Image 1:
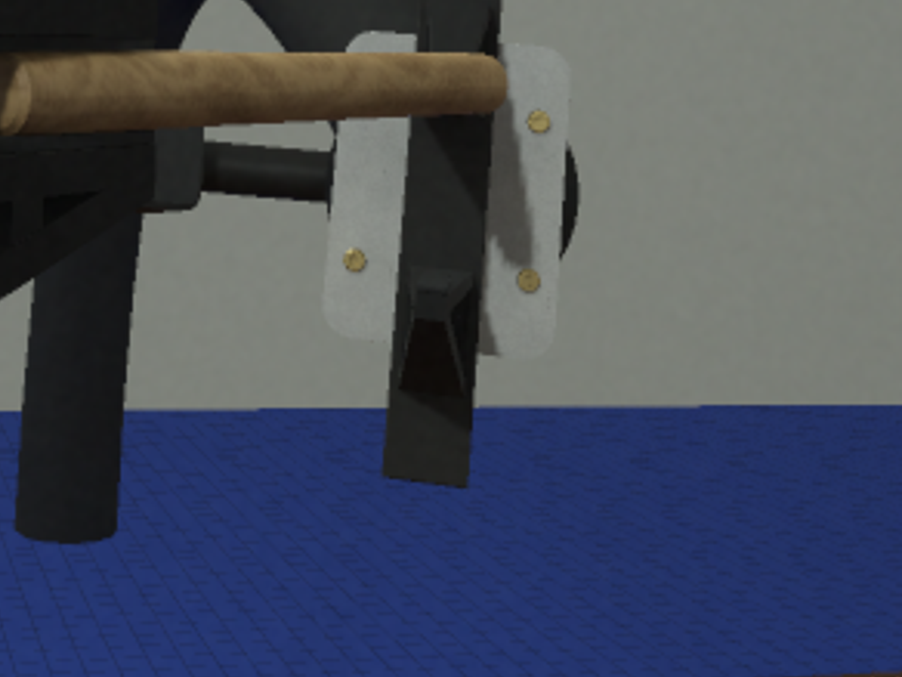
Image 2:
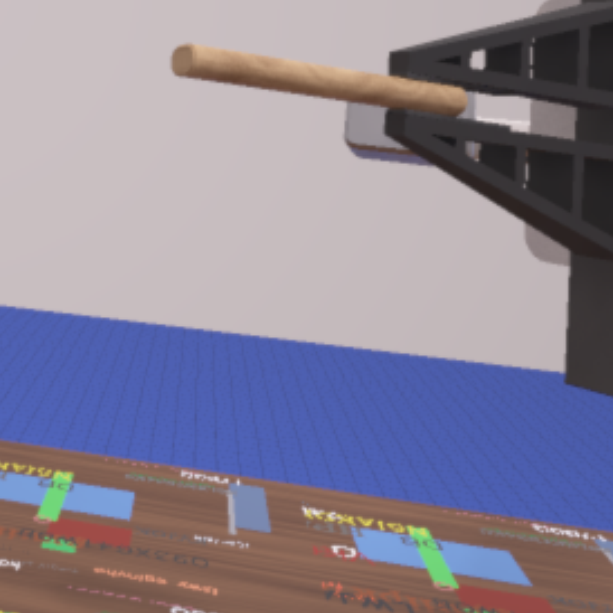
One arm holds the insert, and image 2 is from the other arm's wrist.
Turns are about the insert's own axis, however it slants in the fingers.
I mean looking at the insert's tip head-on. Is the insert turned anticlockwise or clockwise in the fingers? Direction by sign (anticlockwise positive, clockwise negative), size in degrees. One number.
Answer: 4
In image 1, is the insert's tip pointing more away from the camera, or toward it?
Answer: away
